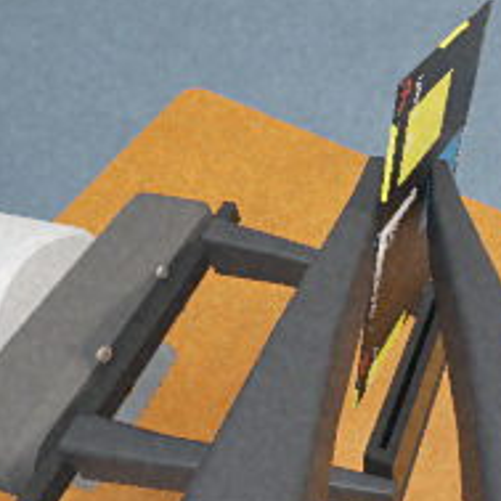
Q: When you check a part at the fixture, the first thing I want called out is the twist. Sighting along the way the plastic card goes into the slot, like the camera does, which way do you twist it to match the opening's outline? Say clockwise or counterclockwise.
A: counterclockwise
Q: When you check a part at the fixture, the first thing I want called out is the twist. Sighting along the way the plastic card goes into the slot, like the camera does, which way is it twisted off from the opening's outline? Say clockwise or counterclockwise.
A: clockwise
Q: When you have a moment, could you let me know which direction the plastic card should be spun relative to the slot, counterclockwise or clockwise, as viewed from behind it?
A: Counterclockwise
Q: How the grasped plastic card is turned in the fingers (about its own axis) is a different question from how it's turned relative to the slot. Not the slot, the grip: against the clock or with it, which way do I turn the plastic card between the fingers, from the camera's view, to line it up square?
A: against
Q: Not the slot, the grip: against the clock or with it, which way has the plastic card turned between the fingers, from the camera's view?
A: with
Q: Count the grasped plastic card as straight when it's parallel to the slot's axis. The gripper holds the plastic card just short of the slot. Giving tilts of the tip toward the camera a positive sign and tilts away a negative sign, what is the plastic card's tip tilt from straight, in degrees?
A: +9°
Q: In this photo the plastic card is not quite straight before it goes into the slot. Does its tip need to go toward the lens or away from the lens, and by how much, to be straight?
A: Away from the lens, 9°
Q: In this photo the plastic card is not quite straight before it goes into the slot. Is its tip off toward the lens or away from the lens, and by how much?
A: Toward the lens, 9°
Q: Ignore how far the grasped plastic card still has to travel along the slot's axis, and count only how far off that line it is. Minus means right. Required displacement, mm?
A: -5 mm
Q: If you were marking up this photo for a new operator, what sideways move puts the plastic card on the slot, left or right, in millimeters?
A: Right, 5 mm
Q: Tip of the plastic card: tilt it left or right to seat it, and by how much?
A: Right by 6°
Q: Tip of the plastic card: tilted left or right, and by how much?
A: Left by 6°
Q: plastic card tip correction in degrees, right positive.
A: 6
